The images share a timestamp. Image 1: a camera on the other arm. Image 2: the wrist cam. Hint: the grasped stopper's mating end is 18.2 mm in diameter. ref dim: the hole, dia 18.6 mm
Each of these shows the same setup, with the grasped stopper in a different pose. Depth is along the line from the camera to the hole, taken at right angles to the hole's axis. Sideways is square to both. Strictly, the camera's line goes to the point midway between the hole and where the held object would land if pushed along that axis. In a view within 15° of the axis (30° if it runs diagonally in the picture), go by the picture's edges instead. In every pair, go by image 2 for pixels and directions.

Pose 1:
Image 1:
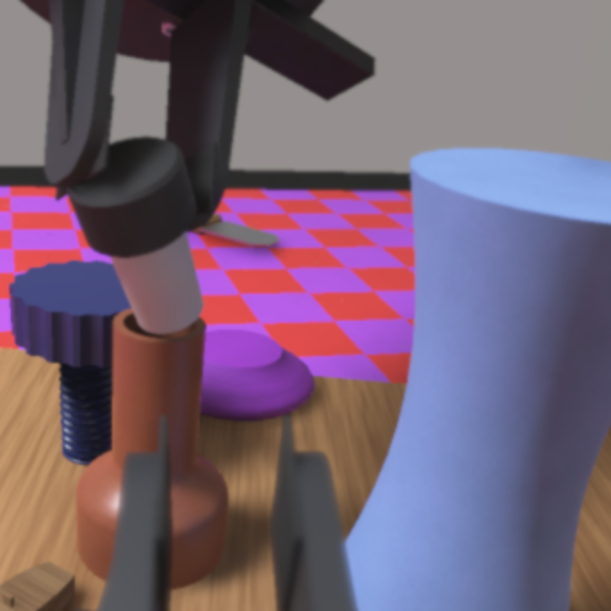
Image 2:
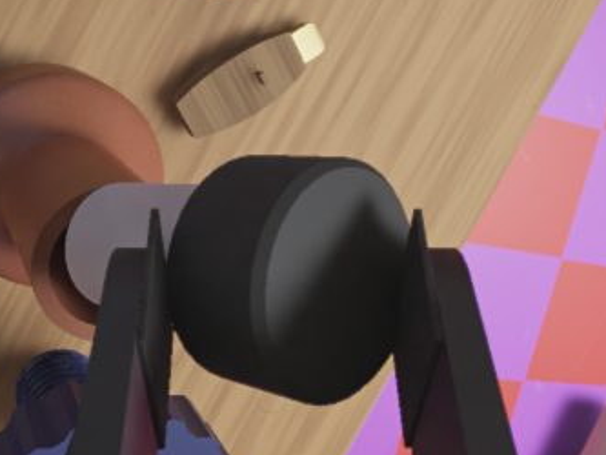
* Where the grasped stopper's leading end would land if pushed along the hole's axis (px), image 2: (111, 234)
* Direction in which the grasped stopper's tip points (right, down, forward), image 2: [-0.71, -0.07, 0.71]

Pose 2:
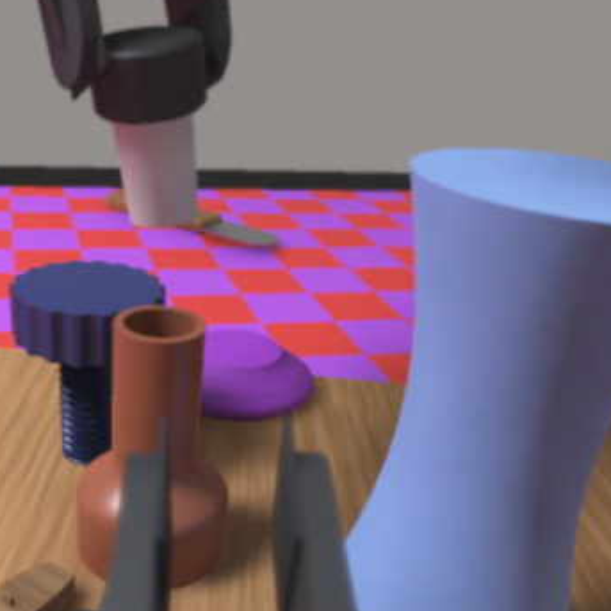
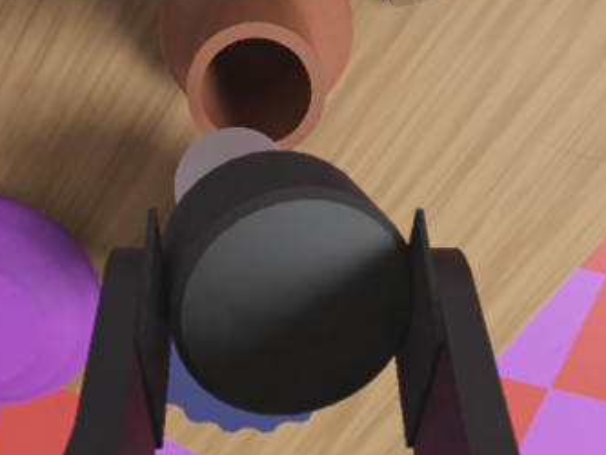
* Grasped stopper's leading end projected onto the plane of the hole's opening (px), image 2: (237, 130)
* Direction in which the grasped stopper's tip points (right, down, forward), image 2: [-0.20, -0.34, 0.92]

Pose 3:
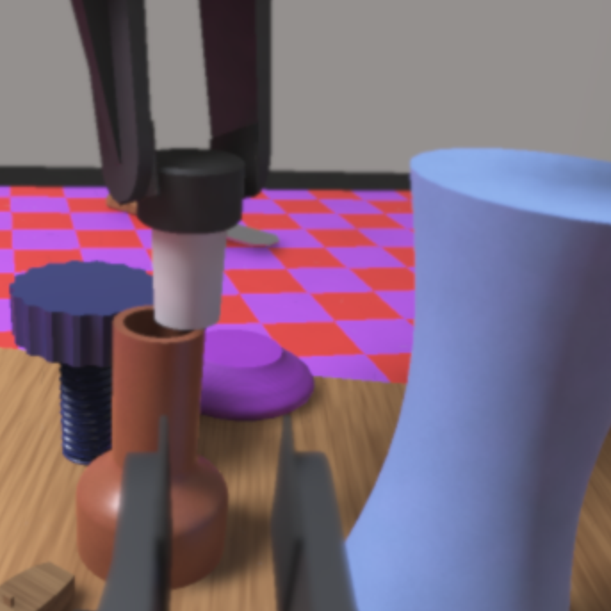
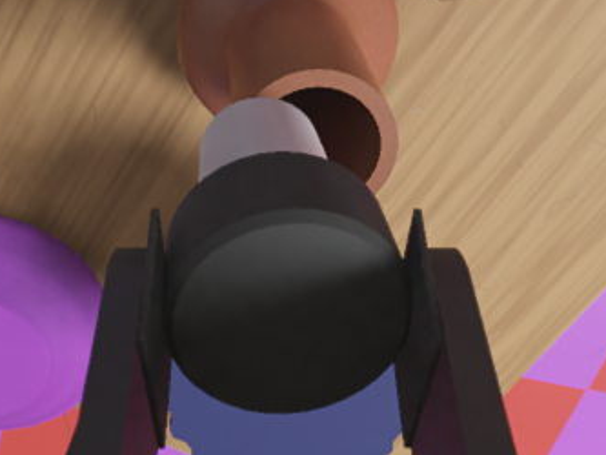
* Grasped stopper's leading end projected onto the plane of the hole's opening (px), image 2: (259, 151)
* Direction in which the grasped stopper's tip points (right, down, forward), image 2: [-0.08, -0.49, 0.87]

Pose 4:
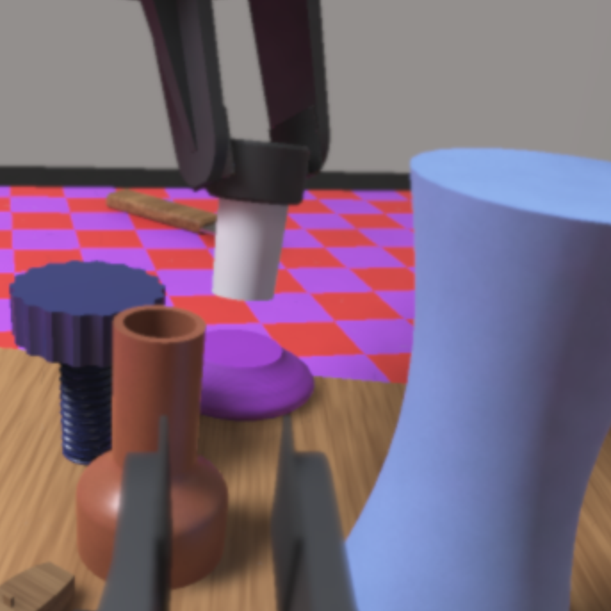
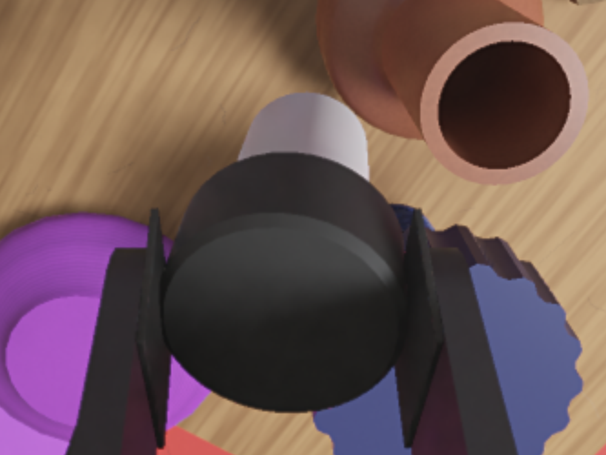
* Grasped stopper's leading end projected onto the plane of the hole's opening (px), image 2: (305, 143)
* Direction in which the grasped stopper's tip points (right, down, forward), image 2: [0.11, -0.51, 0.85]

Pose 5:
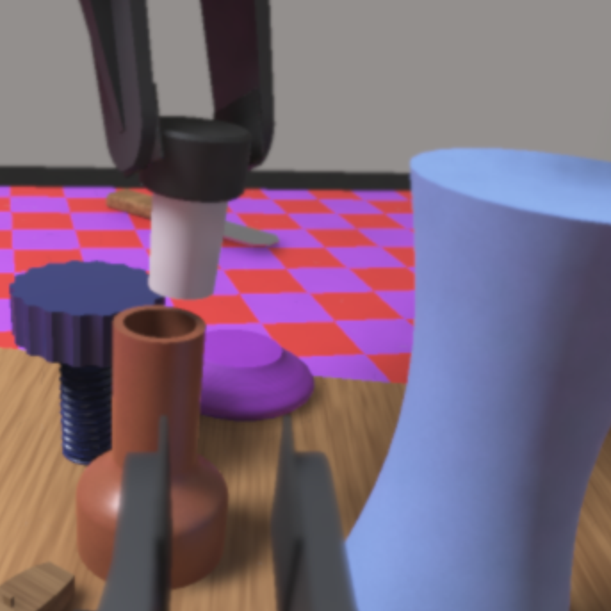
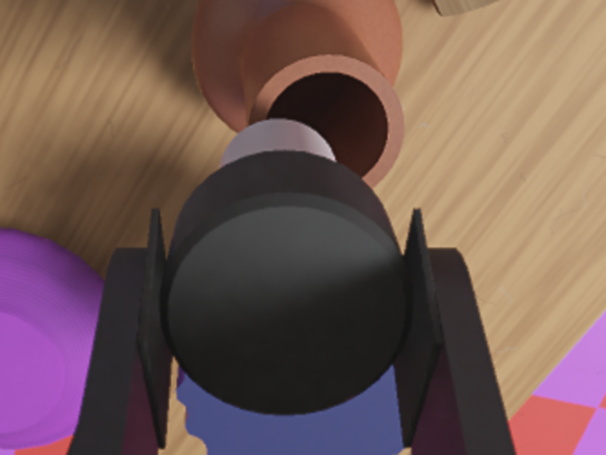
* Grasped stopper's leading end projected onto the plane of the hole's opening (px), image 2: (274, 158)
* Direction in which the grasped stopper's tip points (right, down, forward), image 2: [-0.01, -0.39, 0.92]
